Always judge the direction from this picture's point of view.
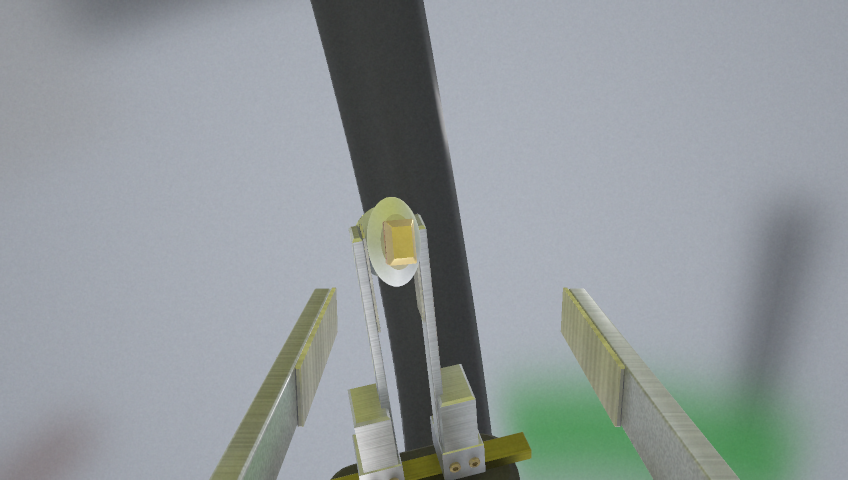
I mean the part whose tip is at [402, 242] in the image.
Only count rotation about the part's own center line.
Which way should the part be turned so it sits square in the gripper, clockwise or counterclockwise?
counterclockwise
